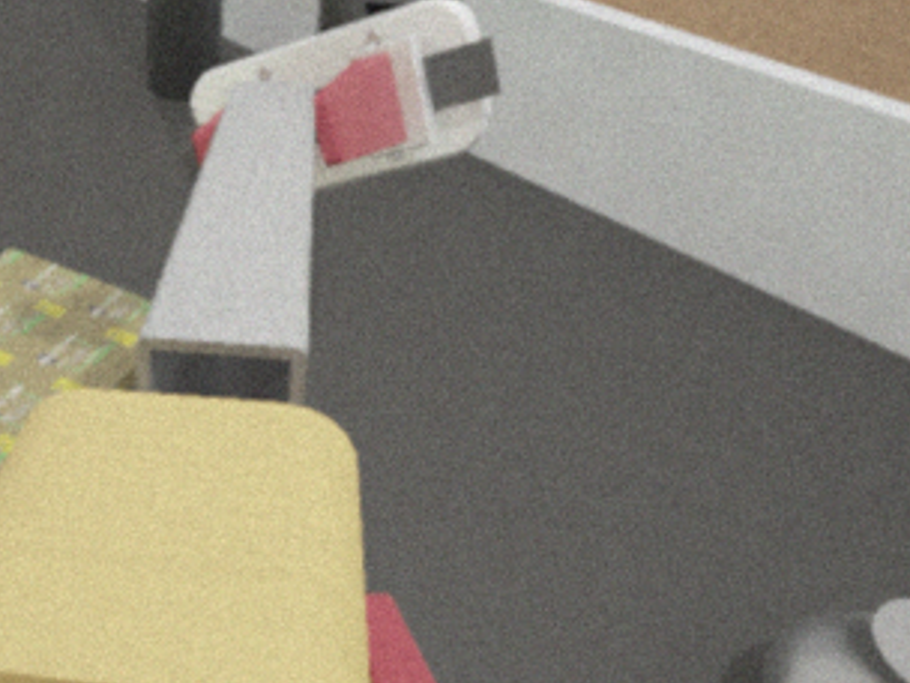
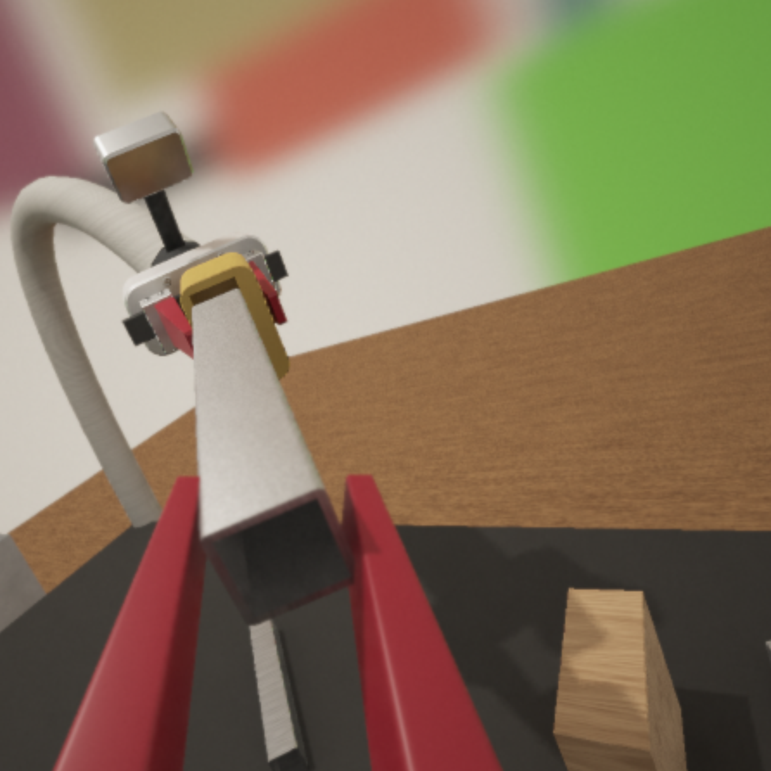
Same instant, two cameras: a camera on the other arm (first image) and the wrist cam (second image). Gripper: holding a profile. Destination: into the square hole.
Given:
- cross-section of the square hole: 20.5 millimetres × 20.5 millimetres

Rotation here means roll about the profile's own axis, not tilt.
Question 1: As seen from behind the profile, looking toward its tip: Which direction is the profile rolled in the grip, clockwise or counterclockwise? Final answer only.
counterclockwise
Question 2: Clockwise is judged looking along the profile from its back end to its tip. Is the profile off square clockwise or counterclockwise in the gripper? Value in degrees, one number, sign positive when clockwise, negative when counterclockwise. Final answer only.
-20.7
